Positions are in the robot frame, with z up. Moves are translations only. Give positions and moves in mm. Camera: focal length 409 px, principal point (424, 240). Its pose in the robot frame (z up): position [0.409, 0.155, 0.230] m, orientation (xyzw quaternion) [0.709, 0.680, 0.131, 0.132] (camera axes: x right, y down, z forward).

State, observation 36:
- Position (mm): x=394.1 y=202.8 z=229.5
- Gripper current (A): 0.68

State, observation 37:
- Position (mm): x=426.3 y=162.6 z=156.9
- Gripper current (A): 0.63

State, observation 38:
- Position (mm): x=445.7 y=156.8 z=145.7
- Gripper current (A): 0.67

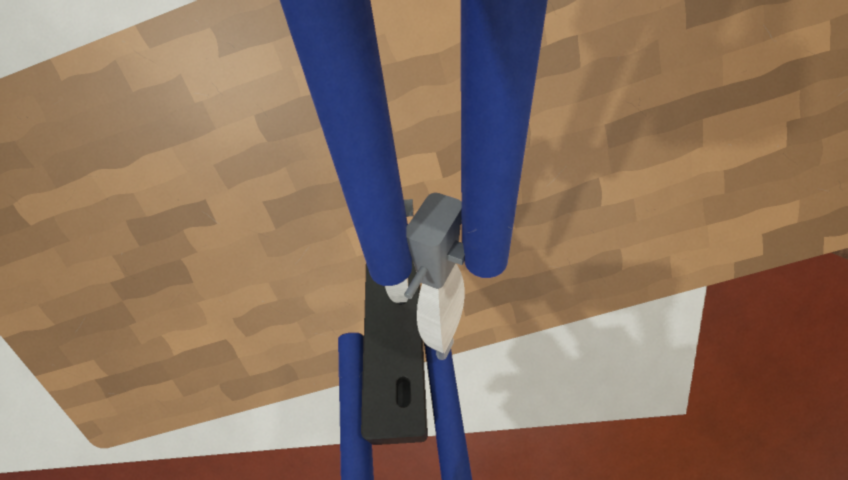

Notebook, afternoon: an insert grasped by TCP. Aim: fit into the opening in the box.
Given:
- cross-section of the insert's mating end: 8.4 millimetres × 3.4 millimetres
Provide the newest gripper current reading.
0.67 A
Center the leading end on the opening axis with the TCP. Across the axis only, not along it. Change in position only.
x=7.3 y=-14.2 z=10.0
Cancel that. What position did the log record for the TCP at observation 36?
x=394.1 y=202.8 z=229.5
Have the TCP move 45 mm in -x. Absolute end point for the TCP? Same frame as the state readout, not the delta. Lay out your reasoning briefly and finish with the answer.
Now at x=445.7 y=156.8 z=145.7
Move by x=-45.0 y=0.0 z=0.0
x: 445.7 - 45.0 = 400.7
y: 156.8 + 0.0 = 156.8
z: 145.7 + 0.0 = 145.7
Answer: x=400.7 y=156.8 z=145.7
